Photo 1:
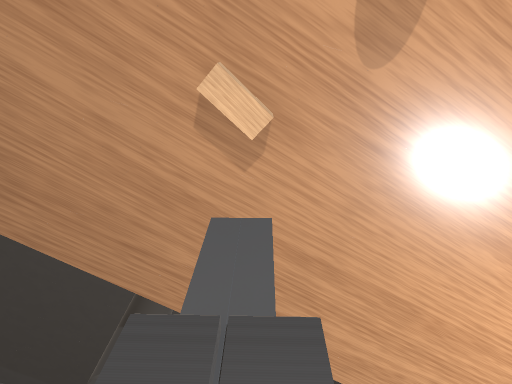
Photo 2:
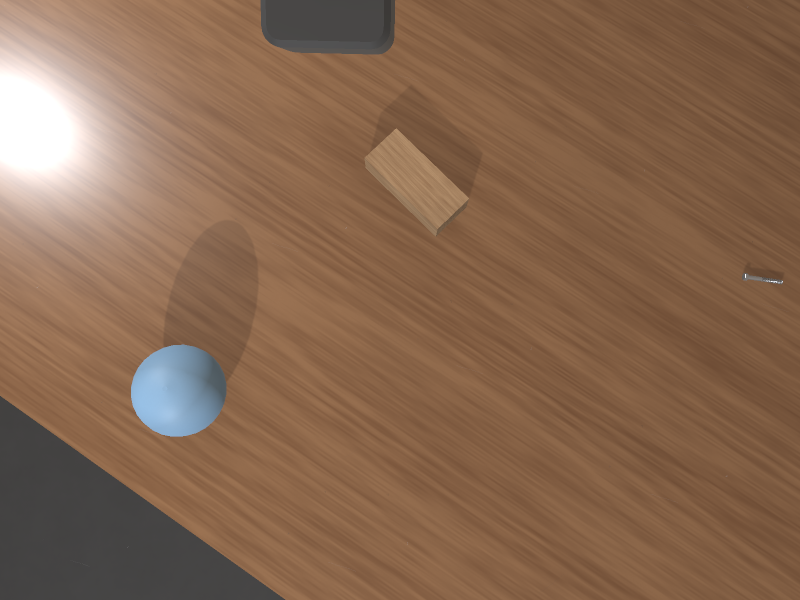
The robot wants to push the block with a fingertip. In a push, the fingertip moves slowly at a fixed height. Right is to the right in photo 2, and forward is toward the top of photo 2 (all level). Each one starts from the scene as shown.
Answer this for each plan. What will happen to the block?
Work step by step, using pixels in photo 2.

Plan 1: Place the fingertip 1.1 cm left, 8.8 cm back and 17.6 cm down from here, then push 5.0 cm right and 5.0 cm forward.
Center of mass: (416, 182)
Path: (375, 264) to (450, 193)
Looking along the push, its line passes 2.2 cm right of the center of mass.
Pushing on the right turns it counterclockwise.
Answer: It slides, and turns counterclockwise by about 45° (seen from above).

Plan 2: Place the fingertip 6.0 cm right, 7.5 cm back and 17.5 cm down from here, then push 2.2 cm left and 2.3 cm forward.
Center of mass: (416, 182)
Path: (481, 244) to (448, 212)
The line of the push goes through the center of mass.
That leaves almost no lever to turn it.
Answer: It slides along with almost no turn.

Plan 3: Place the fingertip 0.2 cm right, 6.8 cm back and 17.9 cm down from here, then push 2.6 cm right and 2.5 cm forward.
Center of mass: (416, 182)
Path: (395, 236) to (433, 201)
Looking along the push, its line passes 1.8 cm right of the center of mass.
Pushing on the right turns it counterclockwise.
Answer: It slides, and turns counterclockwise by about 35° (seen from above).

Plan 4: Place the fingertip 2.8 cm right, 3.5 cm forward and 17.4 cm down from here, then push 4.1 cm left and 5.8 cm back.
Center of mass: (416, 182)
Path: (432, 89) to (372, 169)
Looking along the push, its line passes 2.9 cm right of the center of mass.
Pushing on the right turns it counterclockwise.
Answer: It slides, and turns counterclockwise by about 45° (seen from above).

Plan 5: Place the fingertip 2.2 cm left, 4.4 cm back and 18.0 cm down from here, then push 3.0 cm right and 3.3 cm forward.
Center of mass: (416, 182)
Path: (360, 203) to (404, 157)
Looking along the push, its line passes 1.8 cm left of the center of mass.
Pushing on the left turns it clockwise.
Answer: It slides, and turns clockwise by about 50° (seen from above).
